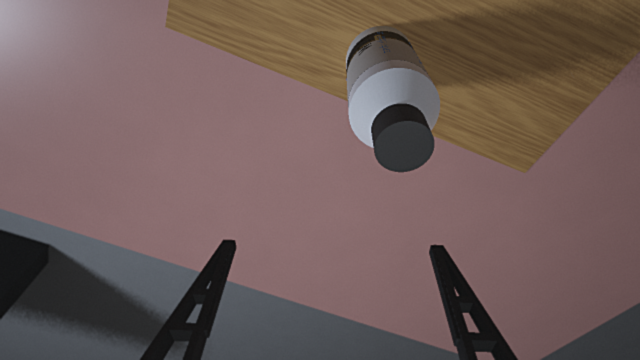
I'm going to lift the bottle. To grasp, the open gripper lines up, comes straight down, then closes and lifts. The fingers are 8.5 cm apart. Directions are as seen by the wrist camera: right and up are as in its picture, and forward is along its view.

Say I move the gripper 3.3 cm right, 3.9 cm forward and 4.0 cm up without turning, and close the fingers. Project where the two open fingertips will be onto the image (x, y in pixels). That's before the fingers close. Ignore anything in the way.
[313, 158] and [468, 160]

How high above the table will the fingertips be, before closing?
10.5 cm

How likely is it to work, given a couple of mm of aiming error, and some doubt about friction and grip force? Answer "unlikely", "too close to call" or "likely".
unlikely

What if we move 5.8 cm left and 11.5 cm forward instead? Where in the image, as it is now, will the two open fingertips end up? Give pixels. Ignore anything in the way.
[195, 216] and [306, 219]

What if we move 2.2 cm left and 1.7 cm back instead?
[172, 250] and [387, 256]
